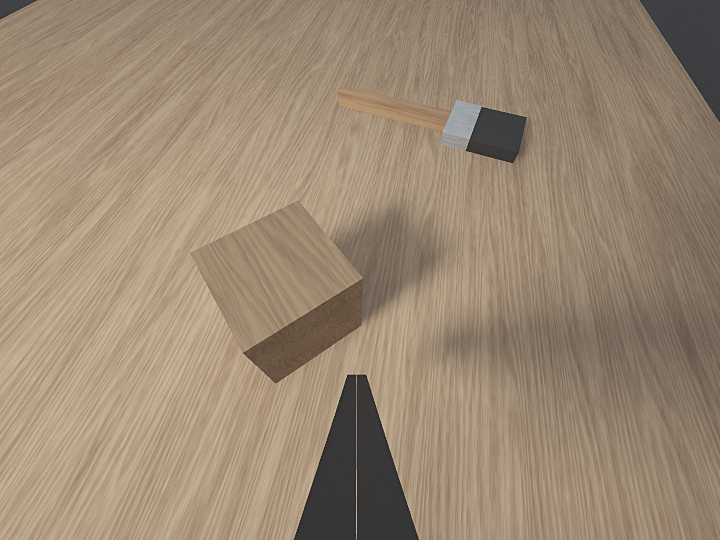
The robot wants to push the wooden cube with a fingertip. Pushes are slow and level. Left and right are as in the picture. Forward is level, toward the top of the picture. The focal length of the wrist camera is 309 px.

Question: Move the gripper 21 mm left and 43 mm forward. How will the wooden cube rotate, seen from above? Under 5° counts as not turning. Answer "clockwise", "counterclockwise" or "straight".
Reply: counterclockwise

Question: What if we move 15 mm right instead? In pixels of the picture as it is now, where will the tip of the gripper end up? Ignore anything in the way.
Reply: (389, 389)
